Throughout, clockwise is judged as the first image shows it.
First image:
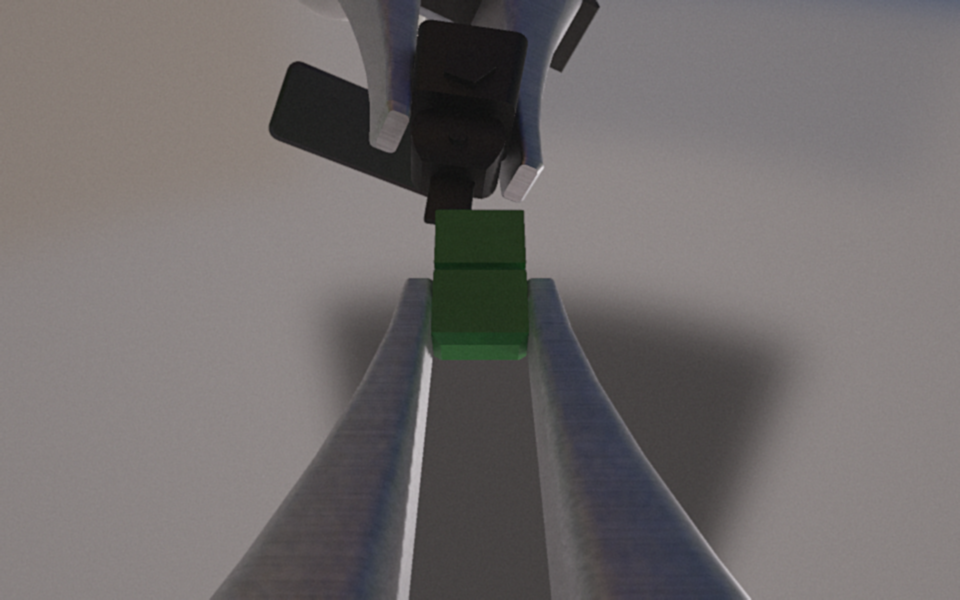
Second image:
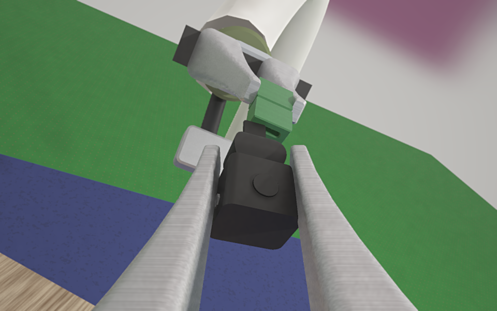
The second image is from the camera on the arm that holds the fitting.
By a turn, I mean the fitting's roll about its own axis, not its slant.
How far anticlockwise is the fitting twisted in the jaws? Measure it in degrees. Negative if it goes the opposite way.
20
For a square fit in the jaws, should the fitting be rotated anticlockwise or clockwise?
Clockwise
